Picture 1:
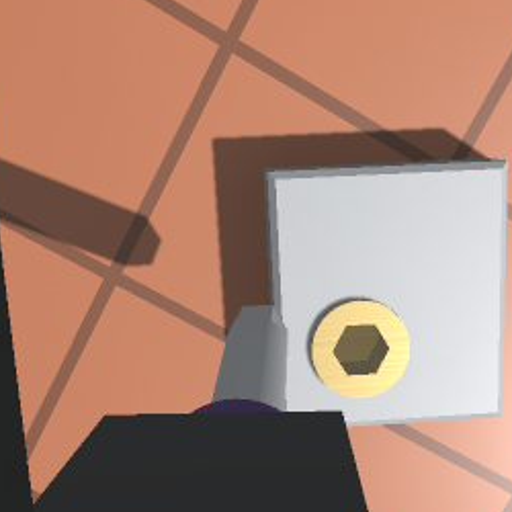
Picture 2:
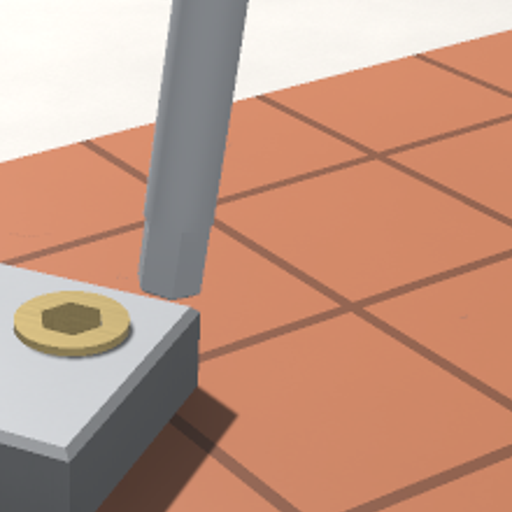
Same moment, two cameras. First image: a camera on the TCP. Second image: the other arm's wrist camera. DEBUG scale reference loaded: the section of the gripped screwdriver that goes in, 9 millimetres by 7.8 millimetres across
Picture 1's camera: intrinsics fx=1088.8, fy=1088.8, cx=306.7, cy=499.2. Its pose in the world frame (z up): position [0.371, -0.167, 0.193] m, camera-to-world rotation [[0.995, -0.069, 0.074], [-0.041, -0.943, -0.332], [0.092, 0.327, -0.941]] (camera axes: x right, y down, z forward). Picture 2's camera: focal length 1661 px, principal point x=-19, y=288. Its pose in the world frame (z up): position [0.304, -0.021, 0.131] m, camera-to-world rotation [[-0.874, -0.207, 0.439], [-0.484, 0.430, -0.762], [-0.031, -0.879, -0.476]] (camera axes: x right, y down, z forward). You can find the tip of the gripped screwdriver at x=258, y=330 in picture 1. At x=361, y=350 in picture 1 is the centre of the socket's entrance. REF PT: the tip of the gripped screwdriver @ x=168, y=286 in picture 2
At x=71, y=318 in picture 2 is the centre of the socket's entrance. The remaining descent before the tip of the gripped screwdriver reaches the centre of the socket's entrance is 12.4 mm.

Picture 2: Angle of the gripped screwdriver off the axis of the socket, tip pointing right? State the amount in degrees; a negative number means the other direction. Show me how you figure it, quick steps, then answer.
Tip at x=168, y=286
30 mm back along its center line: x=200, y=69
If it were straight, that would be at x=173, y=69
The difference has a component of 26.6 px right
At about 8.28 px/mm, that's 26.6 / 8.28 = 3.2 mm
Its back end leans asin(3.2 / 30) = 6° that way, so its tip points left
Answer: -6

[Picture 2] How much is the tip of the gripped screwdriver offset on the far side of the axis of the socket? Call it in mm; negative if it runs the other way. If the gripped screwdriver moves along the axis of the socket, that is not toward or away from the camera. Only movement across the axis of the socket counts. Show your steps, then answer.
Picture 2: tip at x=168, y=286, socket at x=71, y=318
Picture 1: tip at x=258, y=330, socket at x=361, y=350
Let g be the gap along the axis, d the offset away from picture 2's camera, and s the offset to the right in picture 2
s ≈ 13.0 mm
In picture 2 it looks 4.1 mm out along the axis: 0.87 g + 0.49 d - 0.02 s = 4.1
In picture 1 it looks -11.5 mm out along the axis: 0.24 g + 0.96 d - 0.14 s = -11.5
Solving: g = 12.4 mm, d = -13.2 mm
Answer: -13.2
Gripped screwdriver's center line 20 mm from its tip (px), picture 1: x=253, y=366
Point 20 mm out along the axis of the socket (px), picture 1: x=379, y=376
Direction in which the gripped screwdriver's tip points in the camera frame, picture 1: [-0.01, -0.39, 0.92]
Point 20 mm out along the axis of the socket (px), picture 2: x=70, y=190
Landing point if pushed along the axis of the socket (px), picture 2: x=166, y=368
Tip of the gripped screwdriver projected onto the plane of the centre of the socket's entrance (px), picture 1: x=254, y=316
